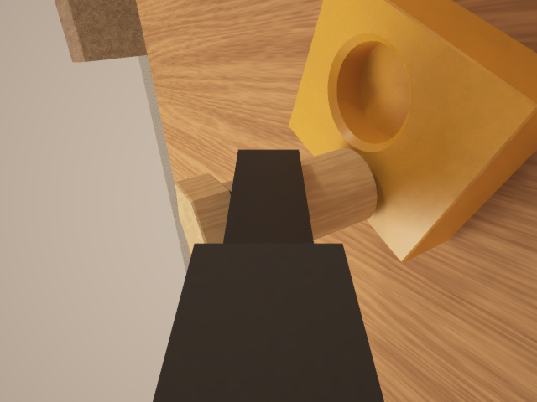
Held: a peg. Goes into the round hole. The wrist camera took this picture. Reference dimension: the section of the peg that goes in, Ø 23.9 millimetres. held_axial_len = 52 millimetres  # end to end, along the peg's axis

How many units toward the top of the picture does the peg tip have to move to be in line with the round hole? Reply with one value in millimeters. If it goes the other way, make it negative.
+24.5
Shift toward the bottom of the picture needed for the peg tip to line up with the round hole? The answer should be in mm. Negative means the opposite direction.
-24.5
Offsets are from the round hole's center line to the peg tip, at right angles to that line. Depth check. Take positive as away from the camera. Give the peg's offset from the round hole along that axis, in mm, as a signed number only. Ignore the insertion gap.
+12.9
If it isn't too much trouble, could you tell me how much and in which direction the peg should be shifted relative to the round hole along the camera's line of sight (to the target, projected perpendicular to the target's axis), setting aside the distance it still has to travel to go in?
12.9 mm toward the camera
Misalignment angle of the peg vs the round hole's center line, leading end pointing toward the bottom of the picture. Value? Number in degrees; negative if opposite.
0
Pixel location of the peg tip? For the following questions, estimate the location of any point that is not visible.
[351, 185]
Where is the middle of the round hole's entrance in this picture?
[364, 95]
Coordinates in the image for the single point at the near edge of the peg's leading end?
[375, 182]
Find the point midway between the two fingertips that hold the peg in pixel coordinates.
[268, 203]
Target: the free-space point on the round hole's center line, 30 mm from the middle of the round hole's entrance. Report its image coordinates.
[273, 114]
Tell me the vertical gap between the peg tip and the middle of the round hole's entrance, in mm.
2.2 mm
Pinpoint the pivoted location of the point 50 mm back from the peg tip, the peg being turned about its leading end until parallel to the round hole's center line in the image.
[203, 235]
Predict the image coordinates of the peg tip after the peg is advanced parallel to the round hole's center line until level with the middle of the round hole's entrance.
[356, 183]
